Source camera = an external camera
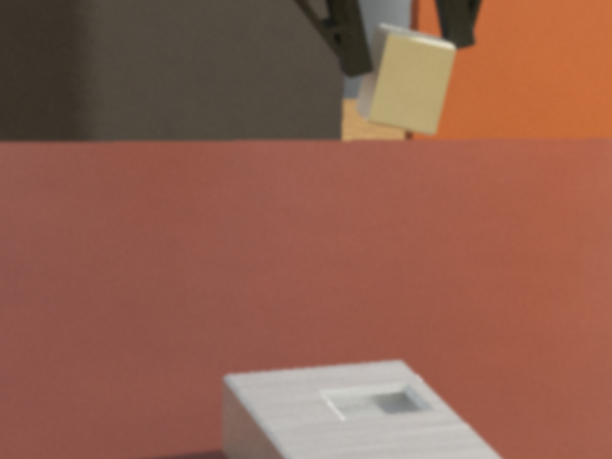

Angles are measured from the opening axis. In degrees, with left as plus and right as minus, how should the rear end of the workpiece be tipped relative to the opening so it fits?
+11°
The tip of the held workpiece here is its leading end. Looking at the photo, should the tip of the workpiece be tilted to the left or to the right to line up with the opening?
To the right.
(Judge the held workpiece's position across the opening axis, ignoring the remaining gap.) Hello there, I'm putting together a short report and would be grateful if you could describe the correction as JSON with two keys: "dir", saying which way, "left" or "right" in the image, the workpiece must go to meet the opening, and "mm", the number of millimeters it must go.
{"dir": "left", "mm": 1.8}
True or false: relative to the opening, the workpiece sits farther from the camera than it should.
False
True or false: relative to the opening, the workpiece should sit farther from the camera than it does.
True
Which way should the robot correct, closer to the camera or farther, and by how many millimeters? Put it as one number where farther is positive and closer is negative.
+5.0 mm
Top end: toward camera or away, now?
away
